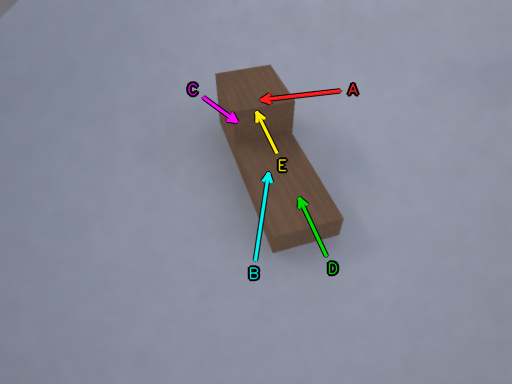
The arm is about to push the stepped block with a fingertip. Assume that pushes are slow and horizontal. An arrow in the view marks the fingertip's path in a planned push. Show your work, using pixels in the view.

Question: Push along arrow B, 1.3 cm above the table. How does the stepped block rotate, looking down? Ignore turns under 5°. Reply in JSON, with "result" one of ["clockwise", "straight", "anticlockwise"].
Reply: Center of mass: (263, 138)
Path: (255, 259) to (268, 173)
Looking along the push, its line passes 0.7 cm right of the center of mass.
Pushing on the right turns it counterclockwise.
Answer: {"result": "anticlockwise"}
